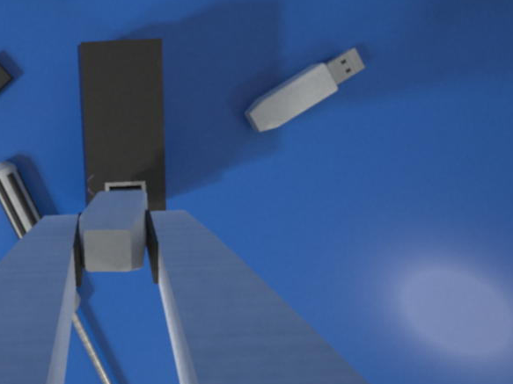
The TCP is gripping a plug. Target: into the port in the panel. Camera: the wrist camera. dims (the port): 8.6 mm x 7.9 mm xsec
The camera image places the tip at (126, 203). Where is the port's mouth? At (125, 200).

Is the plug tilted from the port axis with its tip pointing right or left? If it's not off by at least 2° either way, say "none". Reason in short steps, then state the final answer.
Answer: Tip at (126, 203)
30 mm back along its center line: (114, 232)
If it were straight, that would be at (131, 233)
The difference has a component of 16.9 px left
At about 5.2 px/mm, that's 16.9 / 5.2 = 3.2 mm
Its tail end leans asin(3.2 / 30) = 6° that way, so its tip points right
=> right

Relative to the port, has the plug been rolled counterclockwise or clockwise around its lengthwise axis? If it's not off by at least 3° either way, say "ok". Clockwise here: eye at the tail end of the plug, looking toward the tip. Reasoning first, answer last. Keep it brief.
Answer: Across its tip, its midline runs from (110, 203) to (142, 202)
Matched to the port, that would run from (110, 203) to (142, 202)
So it's rolled about 0°
=> ok

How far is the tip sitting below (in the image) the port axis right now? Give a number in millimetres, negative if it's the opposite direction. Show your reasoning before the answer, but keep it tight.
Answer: Tip at (126, 203), port at (125, 200)
Gap along the axis ≈ 7.2 mm
Pushed straight in, it lands at (125, 197)
Its miss has a component of 2.6 px toward the top of the picture
Scale that way ≈ 3.73 px/mm
Offset = 2.6 / 3.73 = 0.7 mm
=> -0.7

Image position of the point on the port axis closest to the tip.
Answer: (126, 205)
